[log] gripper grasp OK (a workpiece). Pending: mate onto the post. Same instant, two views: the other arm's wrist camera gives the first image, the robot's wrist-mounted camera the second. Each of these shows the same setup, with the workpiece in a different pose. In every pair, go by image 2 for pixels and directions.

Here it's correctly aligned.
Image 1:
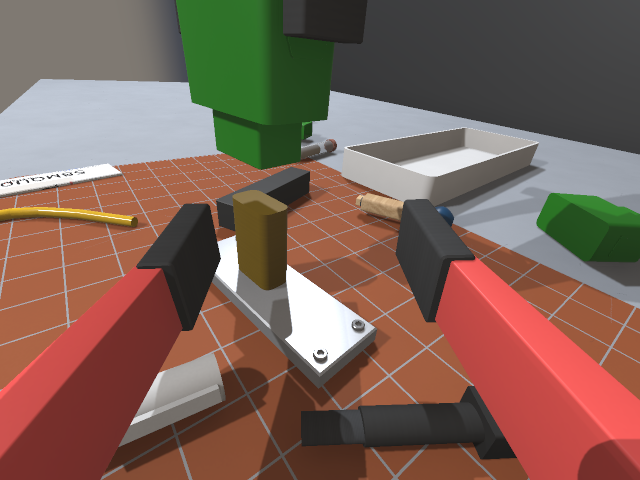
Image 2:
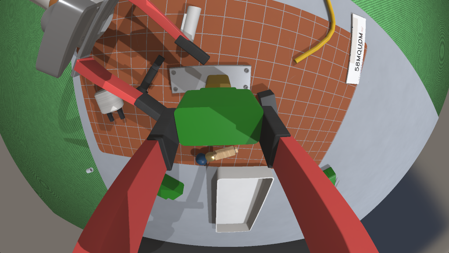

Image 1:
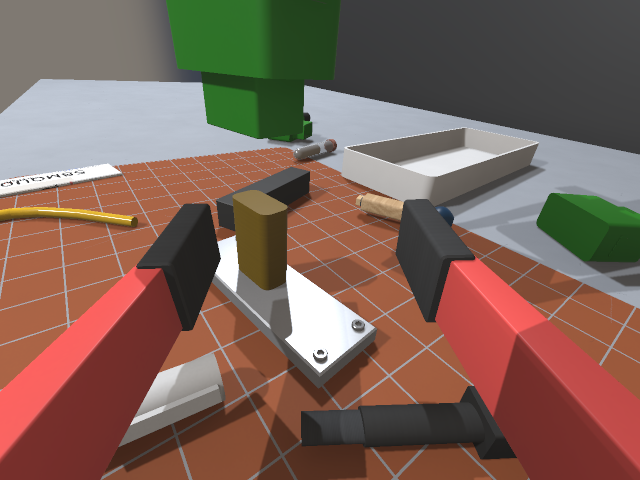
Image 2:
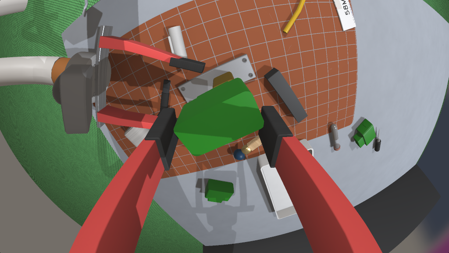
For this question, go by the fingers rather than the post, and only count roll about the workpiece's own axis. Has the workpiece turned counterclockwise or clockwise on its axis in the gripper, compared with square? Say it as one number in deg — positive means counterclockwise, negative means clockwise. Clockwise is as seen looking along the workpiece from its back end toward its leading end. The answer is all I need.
27
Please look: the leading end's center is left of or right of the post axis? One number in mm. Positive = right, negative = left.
-8.0
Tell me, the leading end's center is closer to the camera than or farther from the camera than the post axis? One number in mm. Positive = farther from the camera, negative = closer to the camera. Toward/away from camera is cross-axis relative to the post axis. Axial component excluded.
-2.7
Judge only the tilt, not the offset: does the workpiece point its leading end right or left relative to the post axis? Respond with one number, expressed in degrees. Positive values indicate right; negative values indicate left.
-1
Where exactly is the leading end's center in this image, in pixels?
(217, 97)
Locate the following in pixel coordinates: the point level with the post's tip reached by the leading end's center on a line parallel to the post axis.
(217, 86)
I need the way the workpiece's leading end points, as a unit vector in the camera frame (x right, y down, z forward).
[-0.06, -0.52, 0.85]

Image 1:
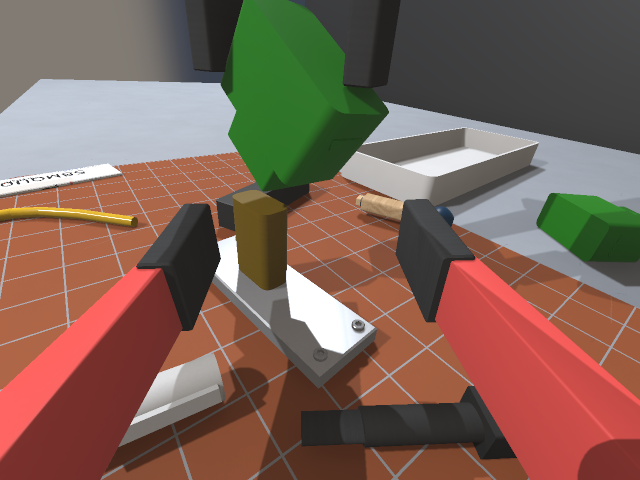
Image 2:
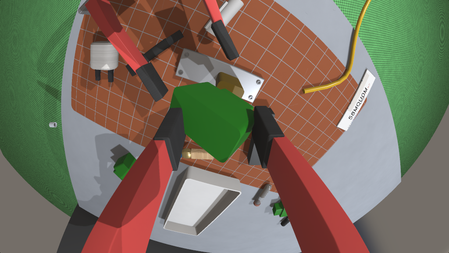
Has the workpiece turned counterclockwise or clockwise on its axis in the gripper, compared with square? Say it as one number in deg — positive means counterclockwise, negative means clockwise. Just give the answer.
-26
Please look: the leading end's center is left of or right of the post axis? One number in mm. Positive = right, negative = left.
0.8
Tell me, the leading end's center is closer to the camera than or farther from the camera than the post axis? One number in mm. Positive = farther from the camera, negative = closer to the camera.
8.4
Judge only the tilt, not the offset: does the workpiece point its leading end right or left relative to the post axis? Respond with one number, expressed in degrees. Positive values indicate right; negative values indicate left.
30
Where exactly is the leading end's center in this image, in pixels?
(234, 106)
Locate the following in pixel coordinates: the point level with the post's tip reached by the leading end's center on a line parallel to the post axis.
(232, 99)
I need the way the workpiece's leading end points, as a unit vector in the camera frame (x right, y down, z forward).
[0.51, -0.33, 0.80]
